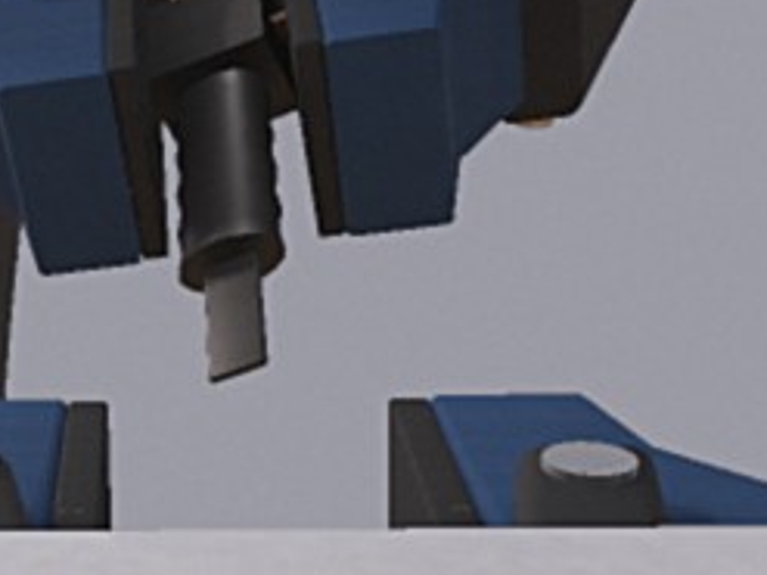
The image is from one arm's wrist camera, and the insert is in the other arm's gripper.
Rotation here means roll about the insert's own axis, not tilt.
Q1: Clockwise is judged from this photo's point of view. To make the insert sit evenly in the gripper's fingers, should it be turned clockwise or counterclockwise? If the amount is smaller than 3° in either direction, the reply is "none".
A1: clockwise
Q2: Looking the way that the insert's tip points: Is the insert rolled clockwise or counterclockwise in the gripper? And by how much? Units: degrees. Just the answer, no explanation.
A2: clockwise, 16.8°
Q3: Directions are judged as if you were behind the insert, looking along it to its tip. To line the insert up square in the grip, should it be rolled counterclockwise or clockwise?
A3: counterclockwise
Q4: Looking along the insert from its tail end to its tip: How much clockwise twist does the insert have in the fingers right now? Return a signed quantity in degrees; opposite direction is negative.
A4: 16.8
